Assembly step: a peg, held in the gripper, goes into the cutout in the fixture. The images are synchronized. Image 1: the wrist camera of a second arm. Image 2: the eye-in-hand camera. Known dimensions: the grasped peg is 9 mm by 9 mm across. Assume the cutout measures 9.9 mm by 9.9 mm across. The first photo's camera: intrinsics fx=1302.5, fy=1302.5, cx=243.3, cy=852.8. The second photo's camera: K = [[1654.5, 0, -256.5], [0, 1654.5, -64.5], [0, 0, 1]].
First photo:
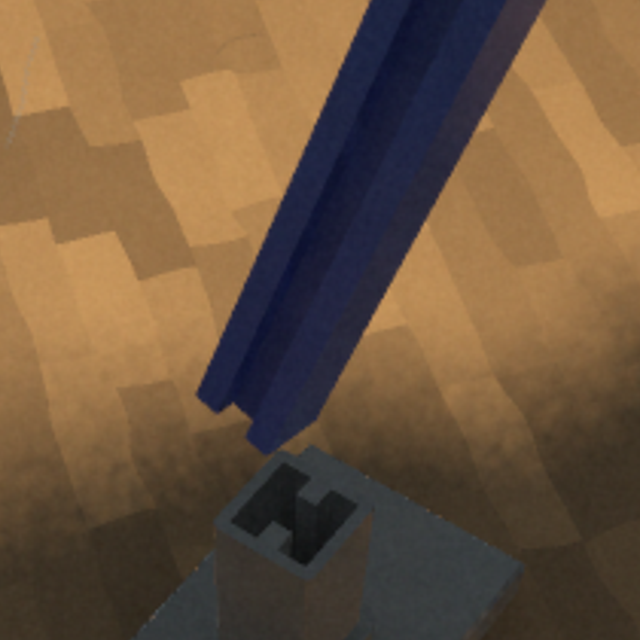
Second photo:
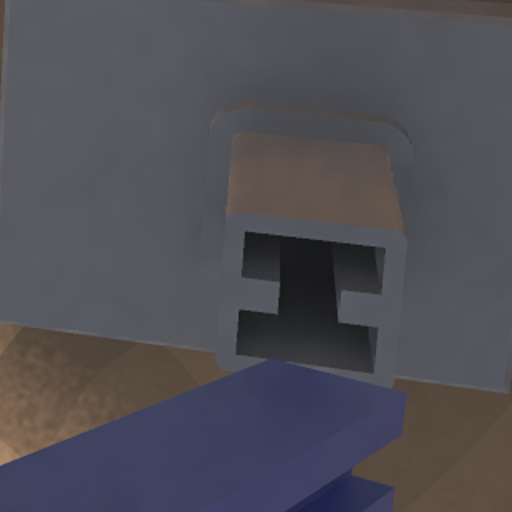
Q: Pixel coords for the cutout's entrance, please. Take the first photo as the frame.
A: (294, 513)

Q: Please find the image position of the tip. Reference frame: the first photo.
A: (256, 408)

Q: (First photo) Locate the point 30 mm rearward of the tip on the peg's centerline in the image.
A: (400, 118)

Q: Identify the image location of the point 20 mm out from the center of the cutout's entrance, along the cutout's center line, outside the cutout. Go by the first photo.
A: (302, 372)

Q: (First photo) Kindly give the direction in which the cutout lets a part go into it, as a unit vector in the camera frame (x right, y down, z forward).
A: [0.00, 0.41, 0.91]

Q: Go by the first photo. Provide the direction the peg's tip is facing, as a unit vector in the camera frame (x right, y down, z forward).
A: [-0.37, 0.49, 0.79]

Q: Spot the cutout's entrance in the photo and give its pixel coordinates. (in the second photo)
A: (309, 302)

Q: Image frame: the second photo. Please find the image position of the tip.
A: (328, 442)

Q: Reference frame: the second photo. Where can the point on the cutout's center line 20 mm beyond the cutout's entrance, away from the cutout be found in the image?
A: (315, 422)

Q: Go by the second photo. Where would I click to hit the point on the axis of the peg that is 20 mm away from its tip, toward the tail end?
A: (230, 499)

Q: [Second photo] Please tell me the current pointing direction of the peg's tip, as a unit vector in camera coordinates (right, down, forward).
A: [0.57, 0.09, 0.82]

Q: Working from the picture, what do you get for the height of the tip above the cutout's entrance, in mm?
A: 13.8 mm

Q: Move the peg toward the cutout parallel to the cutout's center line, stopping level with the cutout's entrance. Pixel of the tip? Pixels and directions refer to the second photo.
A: (323, 356)

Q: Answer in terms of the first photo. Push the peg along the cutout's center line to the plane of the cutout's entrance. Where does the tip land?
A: (255, 502)

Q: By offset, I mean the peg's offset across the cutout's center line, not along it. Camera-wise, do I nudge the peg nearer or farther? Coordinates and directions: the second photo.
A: nearer

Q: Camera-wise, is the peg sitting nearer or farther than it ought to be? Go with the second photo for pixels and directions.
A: farther

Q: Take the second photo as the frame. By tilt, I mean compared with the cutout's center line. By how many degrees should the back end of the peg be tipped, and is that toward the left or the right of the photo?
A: 16°, toward the right.

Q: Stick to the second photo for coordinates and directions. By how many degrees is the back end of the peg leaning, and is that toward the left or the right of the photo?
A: 16°, toward the left.

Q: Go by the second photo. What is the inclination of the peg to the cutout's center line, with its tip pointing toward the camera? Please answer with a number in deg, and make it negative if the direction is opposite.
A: -16

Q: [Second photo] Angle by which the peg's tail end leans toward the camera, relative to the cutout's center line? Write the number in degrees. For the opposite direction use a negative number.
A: 16

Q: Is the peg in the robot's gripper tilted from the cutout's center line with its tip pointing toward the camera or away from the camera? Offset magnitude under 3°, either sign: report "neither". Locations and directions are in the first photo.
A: toward

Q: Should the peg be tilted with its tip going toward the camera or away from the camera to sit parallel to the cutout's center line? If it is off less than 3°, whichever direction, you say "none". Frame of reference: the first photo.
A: away

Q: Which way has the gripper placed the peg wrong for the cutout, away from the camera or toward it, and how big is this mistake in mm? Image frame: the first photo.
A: Away from the camera, 1.3 mm.
